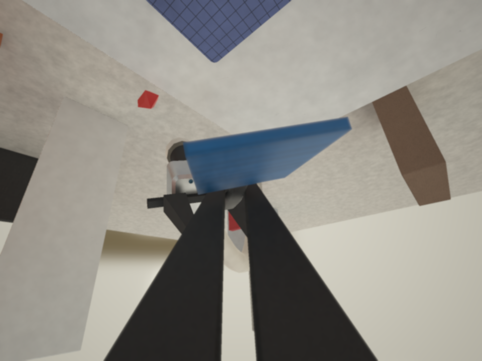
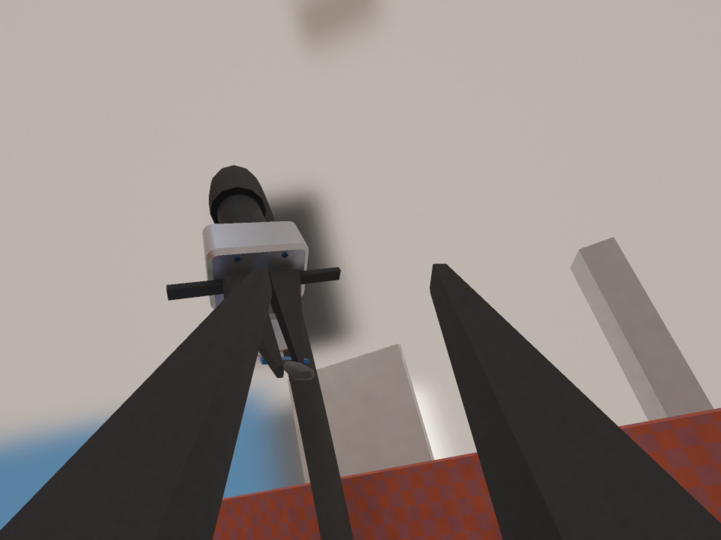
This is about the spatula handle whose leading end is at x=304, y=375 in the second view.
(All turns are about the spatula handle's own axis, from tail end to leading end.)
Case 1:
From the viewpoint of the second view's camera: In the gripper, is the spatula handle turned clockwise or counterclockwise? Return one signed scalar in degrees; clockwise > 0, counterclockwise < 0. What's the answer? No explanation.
11
